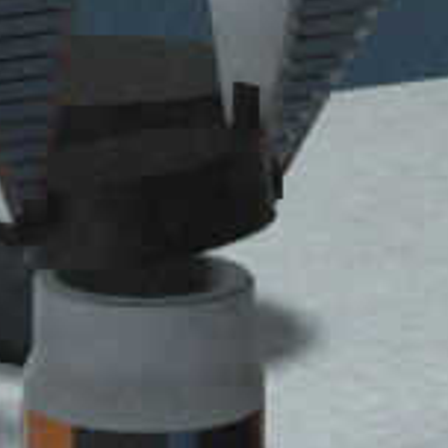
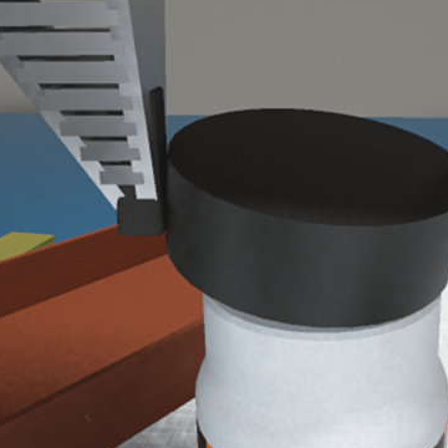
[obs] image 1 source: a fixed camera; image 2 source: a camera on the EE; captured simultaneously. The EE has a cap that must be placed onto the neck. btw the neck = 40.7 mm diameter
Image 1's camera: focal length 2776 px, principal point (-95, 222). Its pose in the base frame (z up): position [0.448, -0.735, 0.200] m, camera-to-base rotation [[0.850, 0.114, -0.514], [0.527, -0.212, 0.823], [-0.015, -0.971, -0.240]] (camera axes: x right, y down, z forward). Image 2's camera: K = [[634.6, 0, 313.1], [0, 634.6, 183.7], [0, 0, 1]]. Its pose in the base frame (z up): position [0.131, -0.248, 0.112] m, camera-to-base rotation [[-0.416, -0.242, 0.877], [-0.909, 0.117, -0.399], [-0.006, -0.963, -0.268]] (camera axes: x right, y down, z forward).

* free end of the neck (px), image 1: (144, 274)
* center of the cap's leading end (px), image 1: (150, 237)
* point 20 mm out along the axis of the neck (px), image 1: (144, 169)
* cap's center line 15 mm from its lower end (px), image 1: (135, 159)
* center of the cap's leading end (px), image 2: (309, 242)
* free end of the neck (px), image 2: (321, 277)
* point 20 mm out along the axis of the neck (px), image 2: (321, 164)
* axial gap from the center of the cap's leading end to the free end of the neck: 7 mm
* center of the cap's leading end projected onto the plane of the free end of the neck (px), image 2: (310, 278)
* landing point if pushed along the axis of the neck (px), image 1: (150, 271)
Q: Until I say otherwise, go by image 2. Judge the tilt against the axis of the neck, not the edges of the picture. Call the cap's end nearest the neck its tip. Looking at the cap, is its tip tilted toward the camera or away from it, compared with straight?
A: away
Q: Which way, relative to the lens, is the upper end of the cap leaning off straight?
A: Toward the lens
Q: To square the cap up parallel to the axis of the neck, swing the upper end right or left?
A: left
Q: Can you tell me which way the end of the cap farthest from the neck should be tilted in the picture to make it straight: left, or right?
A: Left
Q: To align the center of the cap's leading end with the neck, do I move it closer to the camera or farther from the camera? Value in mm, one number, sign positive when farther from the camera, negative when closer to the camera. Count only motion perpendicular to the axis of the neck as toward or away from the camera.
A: 1
